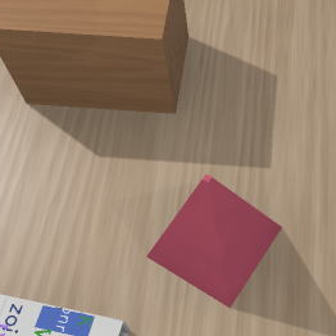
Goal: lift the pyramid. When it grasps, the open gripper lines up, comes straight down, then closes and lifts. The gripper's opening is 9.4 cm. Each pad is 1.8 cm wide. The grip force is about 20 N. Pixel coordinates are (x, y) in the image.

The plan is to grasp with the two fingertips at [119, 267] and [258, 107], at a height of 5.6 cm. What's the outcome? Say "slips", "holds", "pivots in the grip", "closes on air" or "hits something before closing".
holds
